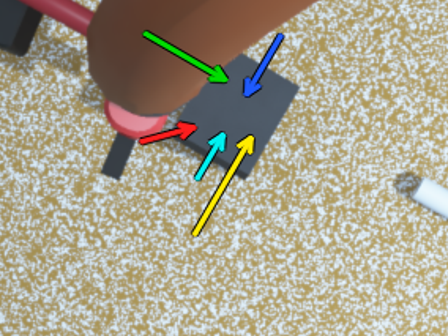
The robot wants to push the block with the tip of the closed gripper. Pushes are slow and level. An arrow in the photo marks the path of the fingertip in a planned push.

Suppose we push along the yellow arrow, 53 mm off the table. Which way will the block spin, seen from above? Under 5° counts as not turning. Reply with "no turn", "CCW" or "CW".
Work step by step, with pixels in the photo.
The push goes from (195, 233) to (251, 138).
In the photo, it goes mostly up.
The center of mass is at (234, 113). Projected to the push's height, it's at (235, 109).
The push's line passes right of the center of mass.
Pushing up, right of the center of mass, turns it counterclockwise.
Answer: CCW
